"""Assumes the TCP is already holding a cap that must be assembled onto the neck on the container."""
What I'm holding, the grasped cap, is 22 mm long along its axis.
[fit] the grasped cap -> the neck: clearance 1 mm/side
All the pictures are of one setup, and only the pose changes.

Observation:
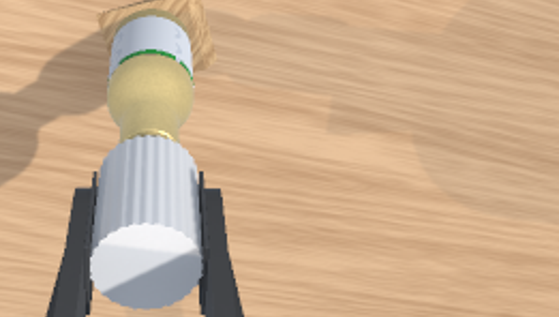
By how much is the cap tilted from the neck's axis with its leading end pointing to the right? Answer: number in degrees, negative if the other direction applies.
0
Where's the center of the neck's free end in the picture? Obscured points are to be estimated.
[149, 155]

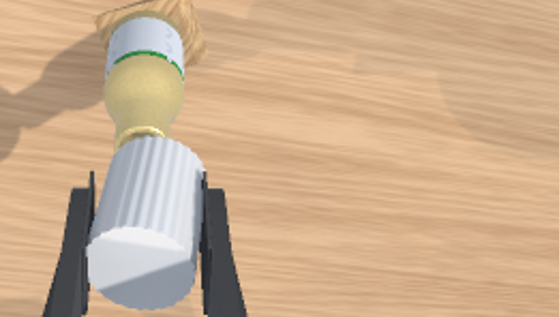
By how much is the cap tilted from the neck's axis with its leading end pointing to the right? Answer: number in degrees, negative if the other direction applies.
8
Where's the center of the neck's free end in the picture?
[142, 149]

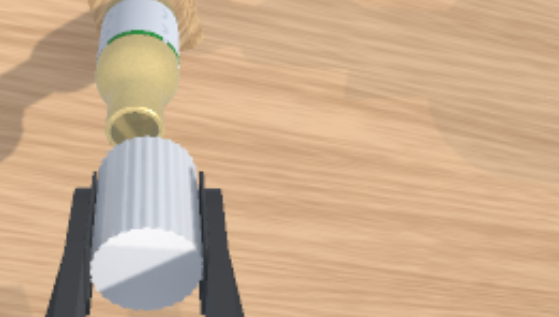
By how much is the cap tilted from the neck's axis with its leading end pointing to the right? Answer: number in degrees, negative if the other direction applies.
-1
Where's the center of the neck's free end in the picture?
[134, 131]

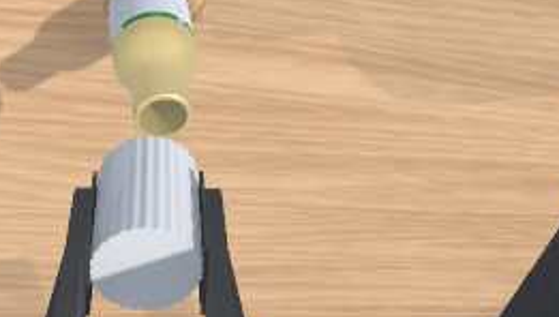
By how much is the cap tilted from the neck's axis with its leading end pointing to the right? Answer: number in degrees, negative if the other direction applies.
5
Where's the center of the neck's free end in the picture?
[163, 117]

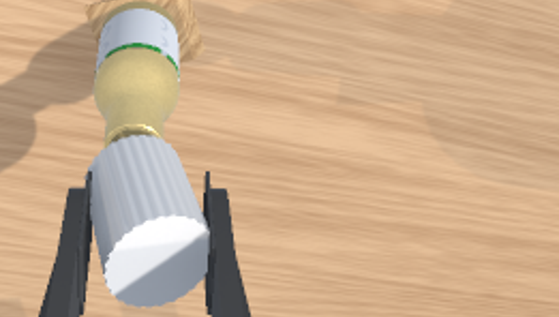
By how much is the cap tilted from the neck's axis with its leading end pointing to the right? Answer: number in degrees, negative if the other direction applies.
-14
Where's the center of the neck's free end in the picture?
[133, 148]

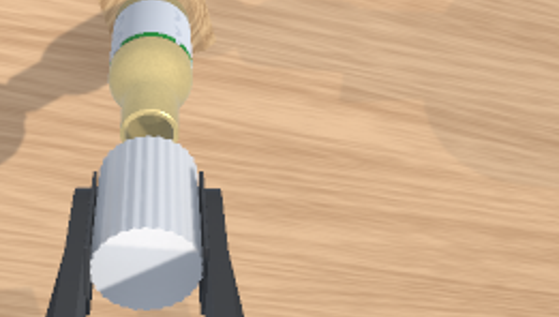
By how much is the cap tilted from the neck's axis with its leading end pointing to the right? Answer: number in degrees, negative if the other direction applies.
0
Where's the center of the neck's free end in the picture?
[149, 134]
